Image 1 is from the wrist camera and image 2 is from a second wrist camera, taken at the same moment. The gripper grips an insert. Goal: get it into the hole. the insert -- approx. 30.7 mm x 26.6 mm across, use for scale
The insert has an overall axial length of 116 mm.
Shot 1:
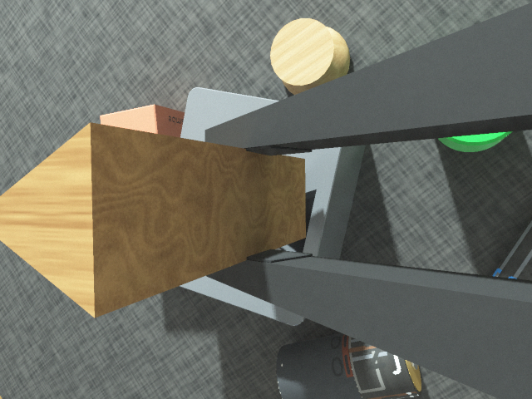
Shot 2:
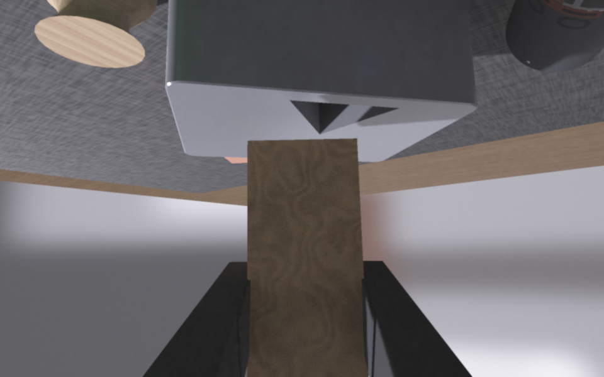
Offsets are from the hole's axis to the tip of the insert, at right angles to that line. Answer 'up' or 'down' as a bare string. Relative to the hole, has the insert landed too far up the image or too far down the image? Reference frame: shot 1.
up
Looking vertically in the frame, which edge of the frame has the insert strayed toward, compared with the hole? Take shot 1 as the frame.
The top edge
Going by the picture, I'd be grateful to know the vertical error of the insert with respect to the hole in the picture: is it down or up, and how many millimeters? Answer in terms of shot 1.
Up, 10.2 mm
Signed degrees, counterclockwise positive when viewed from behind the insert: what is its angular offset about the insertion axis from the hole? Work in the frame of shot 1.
+13
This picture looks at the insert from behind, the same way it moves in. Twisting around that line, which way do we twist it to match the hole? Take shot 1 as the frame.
Clockwise.
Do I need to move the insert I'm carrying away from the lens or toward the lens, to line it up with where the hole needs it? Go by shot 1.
I need to move it away from the lens.
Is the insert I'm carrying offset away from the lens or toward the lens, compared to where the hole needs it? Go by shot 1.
It's offset toward the lens.
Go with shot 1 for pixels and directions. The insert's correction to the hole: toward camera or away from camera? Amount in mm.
Away from camera, 4.8 mm.
